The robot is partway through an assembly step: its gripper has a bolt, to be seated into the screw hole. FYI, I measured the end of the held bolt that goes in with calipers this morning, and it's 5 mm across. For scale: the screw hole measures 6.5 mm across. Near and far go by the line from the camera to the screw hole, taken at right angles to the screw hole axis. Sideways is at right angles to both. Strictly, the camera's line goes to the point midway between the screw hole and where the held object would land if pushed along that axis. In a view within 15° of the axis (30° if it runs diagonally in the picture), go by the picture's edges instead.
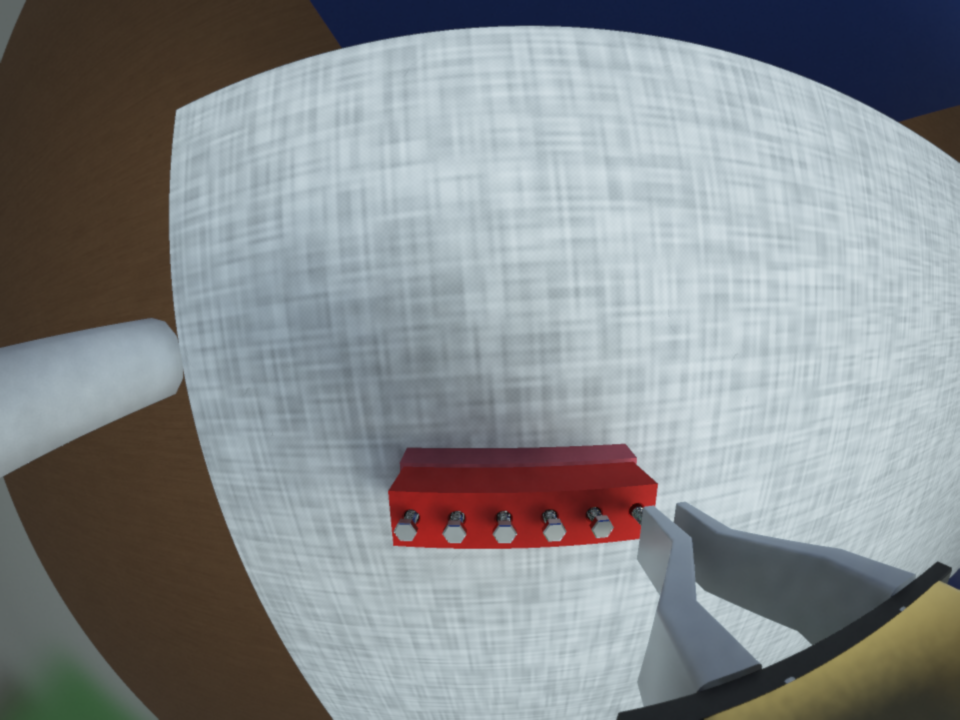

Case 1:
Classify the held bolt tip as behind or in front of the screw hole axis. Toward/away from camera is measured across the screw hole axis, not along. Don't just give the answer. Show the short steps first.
Tip at (637, 512), screw hole at (636, 510)
Gap along the axis ≈ 6.6 mm
Pushed straight in, it lands at (632, 505)
Its miss has a component of 6.2 px toward the viewer
Scale that way ≈ 1.91 px/mm
Offset = 6.2 / 1.91 = 3.2 mm
=> In front
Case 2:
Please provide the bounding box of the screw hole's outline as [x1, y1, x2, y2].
[629, 503, 643, 517]
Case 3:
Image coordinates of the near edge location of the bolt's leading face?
(634, 508)
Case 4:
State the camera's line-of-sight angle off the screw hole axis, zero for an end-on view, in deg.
34
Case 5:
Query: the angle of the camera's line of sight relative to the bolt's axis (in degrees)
32
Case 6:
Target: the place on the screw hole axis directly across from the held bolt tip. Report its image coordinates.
(641, 517)
